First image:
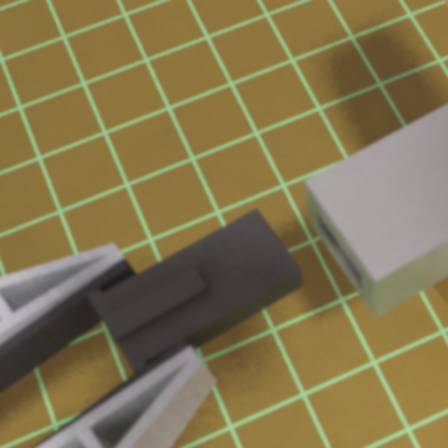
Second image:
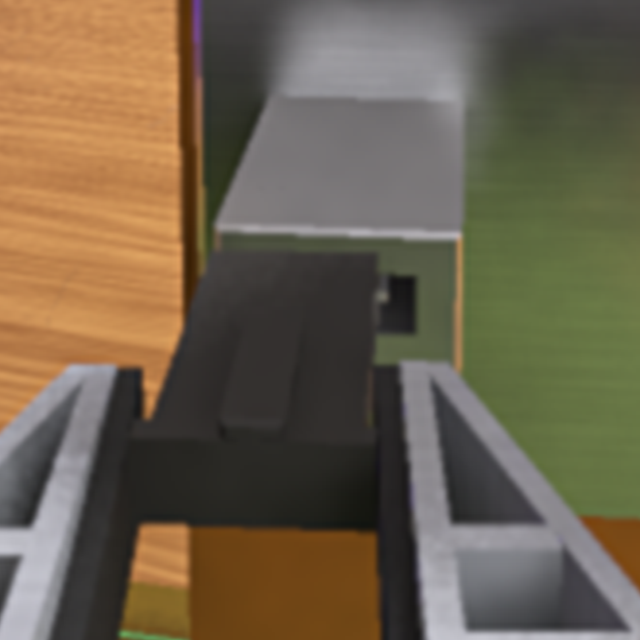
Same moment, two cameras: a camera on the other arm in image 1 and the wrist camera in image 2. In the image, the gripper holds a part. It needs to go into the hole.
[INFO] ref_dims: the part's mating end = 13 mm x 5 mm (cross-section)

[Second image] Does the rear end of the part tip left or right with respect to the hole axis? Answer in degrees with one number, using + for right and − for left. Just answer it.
+1
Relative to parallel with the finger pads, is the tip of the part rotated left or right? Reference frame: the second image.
Right
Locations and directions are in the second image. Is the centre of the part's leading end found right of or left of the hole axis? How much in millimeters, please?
Left, 3.8 mm
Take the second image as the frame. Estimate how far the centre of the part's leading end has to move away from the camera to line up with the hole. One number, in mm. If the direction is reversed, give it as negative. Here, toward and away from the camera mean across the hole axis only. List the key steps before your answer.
The second image: tip at [295, 280], hole at [337, 302]
The first image: tip at [280, 246], hole at [339, 250]
Let g be the gap along the axis, d the offset away from the second image's camera, and s the offset to the right in the second image
s ≈ -3.8 mm
In the second image it looks -1.0 mm out along the axis: 0.46 g + 0.89 d + 0.03 s = -1.0
In the first image it looks 7.4 mm out along the axis: 0.98 g + 0.2 d - 0.05 s = 7.4
Solving: g = 8.5 mm, d = -5.4 mm
Final answer: +5.4
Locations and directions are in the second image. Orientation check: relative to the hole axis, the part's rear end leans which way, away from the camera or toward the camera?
Toward
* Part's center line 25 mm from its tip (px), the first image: [133, 330]
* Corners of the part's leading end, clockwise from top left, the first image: [257, 207], [302, 270], [304, 285], [260, 224]
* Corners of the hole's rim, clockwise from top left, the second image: [257, 269], [417, 275], [417, 336], [258, 329]
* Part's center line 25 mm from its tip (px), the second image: [258, 455]
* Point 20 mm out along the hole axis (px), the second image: [311, 435]
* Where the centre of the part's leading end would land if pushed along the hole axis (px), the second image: [307, 234]
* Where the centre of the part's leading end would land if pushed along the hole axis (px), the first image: [328, 220]
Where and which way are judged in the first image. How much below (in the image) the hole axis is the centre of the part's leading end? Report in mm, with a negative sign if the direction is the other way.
-5.0
